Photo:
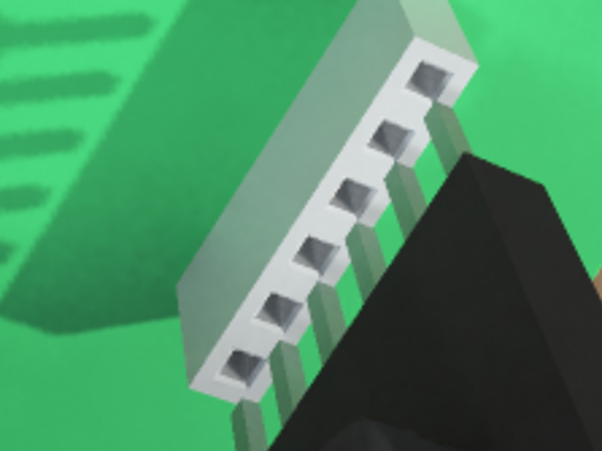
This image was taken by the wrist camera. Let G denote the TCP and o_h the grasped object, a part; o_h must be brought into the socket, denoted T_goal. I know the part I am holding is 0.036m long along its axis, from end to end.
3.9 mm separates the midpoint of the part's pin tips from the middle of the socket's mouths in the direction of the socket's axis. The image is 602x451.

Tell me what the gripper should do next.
It's lined up and straight, so slide it straight in.
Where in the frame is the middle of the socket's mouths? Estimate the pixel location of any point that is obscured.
(332, 227)
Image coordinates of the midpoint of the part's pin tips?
(340, 263)
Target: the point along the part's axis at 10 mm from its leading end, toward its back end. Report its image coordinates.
(369, 370)
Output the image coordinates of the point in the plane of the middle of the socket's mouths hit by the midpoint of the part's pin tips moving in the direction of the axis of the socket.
(330, 226)
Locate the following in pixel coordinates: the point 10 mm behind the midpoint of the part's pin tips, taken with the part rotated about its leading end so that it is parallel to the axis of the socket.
(369, 370)
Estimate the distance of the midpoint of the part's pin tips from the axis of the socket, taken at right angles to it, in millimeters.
0.2 mm
